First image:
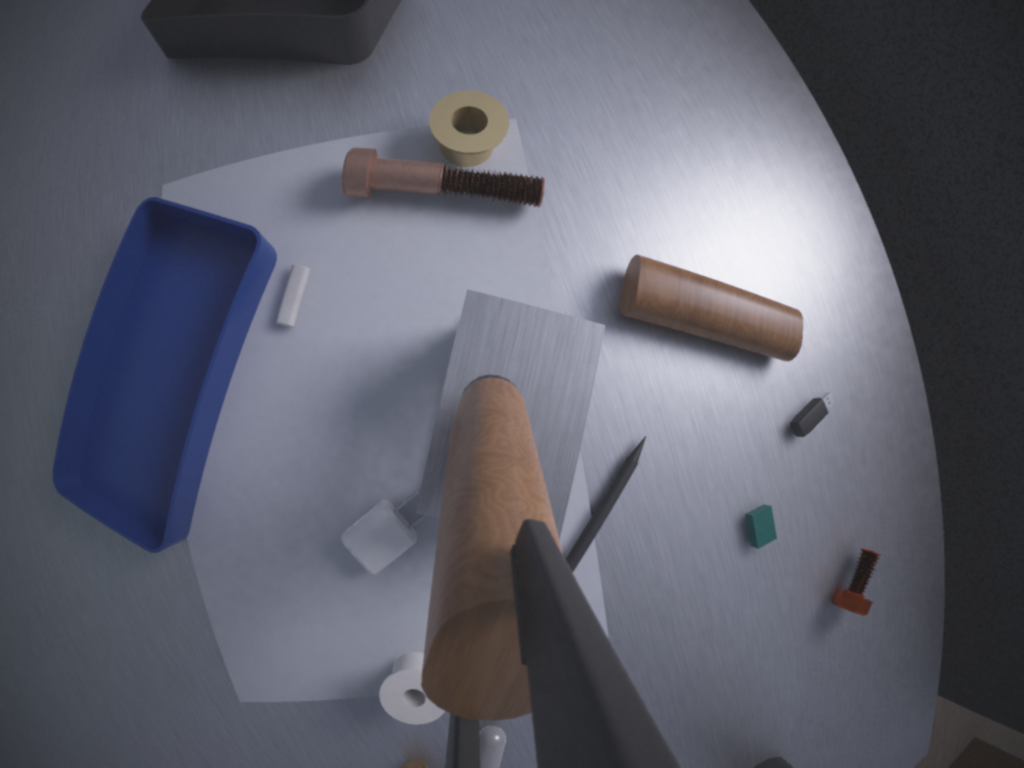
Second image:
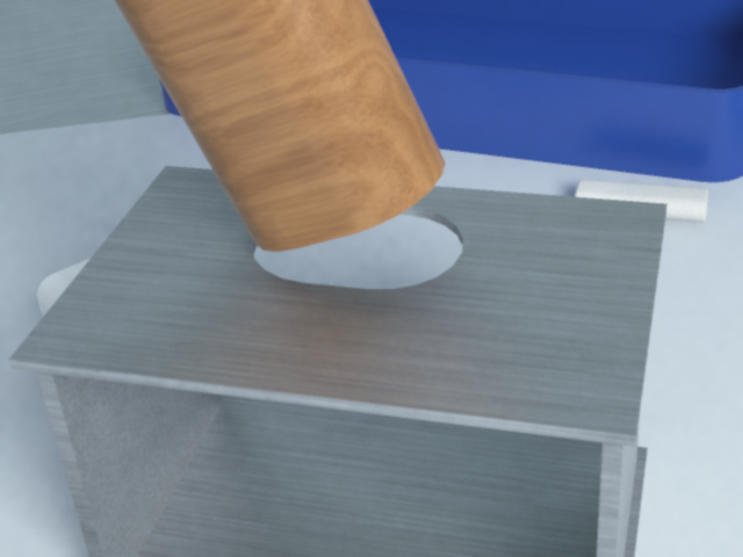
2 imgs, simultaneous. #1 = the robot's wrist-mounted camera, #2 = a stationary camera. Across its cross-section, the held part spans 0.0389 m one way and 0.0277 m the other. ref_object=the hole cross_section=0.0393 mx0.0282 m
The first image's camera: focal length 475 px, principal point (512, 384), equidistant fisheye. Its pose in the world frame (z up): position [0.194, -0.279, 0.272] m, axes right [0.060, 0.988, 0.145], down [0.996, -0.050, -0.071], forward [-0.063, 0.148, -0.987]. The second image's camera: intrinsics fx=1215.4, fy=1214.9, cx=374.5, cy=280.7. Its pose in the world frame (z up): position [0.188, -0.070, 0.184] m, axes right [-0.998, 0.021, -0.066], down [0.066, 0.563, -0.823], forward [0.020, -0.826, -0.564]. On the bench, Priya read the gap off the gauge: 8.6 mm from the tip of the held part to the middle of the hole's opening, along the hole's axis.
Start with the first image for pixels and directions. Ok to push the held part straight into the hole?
Not yet. Tilt the held part's rear end 4° right and 22° up in the image, pivoting on its tip. Twist it 3° counterclockwise, as seen from its rear end. Move the held part 1.1 mm right and 1.1 mm up in the image. Then guide it straight in.

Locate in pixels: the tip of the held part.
(488, 421)

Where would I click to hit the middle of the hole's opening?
(488, 418)

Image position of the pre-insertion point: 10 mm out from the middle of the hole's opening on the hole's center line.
(490, 418)

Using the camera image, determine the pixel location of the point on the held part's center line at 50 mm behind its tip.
(490, 478)

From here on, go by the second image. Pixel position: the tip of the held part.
(347, 200)

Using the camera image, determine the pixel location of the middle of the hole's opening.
(357, 242)

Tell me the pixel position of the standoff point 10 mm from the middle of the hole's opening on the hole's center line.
(352, 196)

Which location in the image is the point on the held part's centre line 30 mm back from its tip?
(271, 55)

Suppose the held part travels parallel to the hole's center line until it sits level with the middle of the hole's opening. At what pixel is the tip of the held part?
(351, 239)

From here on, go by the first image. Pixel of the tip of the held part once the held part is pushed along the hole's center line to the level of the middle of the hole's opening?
(486, 421)

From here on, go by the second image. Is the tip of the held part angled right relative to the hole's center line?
yes

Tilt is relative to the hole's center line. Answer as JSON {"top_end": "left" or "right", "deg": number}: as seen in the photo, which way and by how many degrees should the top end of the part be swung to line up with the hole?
{"top_end": "right", "deg": 21}
